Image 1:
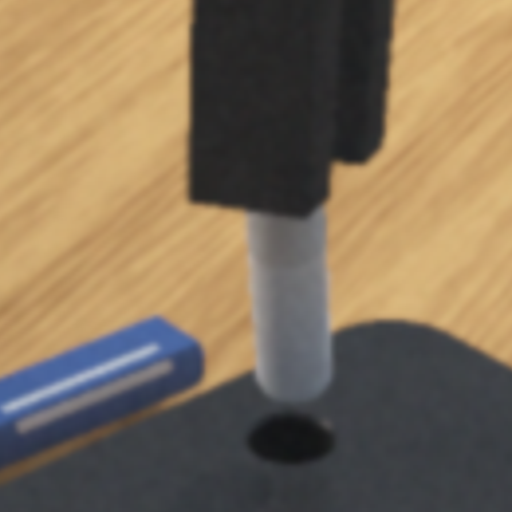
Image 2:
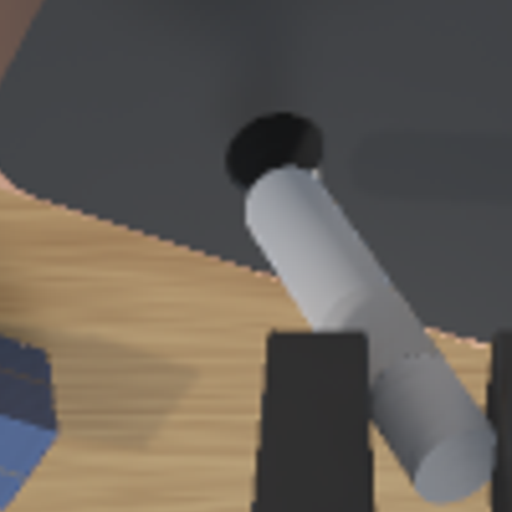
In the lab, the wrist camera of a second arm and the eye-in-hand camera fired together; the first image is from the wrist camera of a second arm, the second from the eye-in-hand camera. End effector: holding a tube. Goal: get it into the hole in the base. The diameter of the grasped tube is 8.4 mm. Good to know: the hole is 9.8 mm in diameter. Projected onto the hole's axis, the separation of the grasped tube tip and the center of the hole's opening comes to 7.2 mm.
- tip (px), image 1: (294, 379)
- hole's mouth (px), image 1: (291, 437)
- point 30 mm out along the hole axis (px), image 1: (292, 200)
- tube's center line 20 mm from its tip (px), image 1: (286, 241)
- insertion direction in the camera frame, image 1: [0.03, 0.80, 0.59]
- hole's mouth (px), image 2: (276, 156)
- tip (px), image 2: (280, 199)
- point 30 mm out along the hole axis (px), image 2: (337, 354)
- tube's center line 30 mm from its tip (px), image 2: (410, 392)
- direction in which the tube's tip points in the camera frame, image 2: [-0.38, -0.65, 0.66]
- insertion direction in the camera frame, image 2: [-0.18, -0.70, 0.69]
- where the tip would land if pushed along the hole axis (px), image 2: (268, 156)
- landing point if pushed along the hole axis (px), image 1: (294, 433)
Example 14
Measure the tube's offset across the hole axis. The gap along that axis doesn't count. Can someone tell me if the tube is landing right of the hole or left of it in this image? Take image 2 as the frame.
It's landing left of it.
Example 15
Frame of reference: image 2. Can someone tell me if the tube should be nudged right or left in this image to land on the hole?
It should be nudged right.
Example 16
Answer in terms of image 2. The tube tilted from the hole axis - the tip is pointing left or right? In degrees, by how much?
left, 11 degrees
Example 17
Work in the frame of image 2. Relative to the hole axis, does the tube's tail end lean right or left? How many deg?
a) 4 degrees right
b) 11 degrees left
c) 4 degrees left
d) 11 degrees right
d
